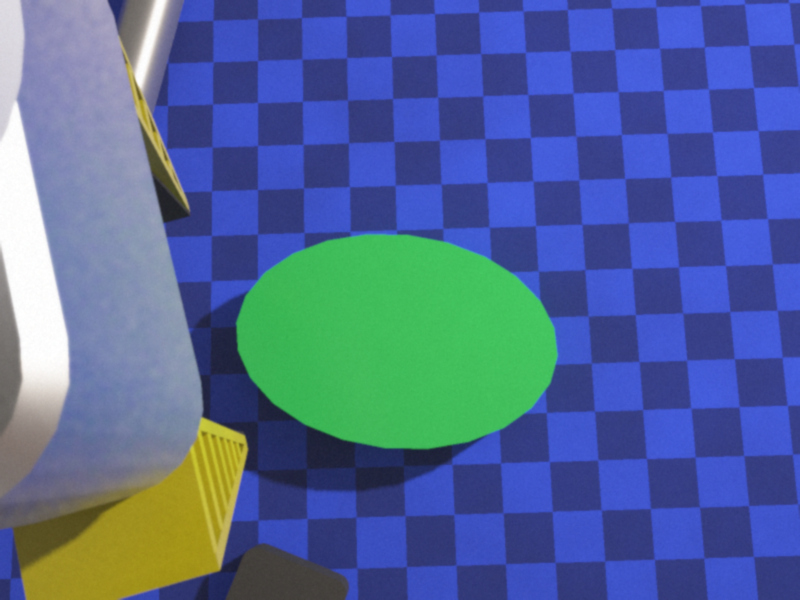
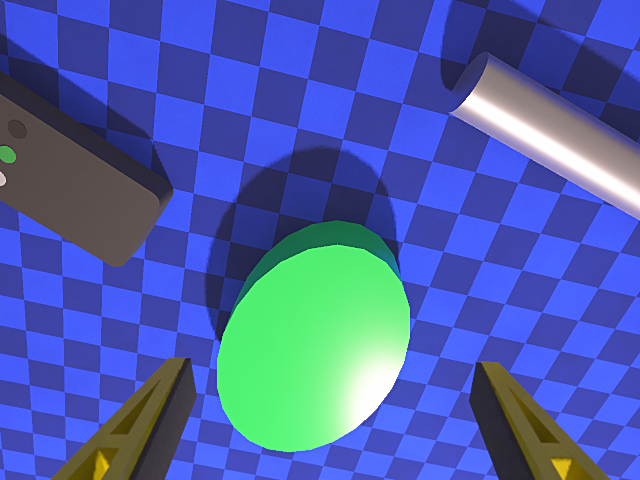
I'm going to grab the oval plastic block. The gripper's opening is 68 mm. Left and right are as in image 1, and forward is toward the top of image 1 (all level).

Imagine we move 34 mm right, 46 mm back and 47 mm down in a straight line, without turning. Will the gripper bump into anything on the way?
No
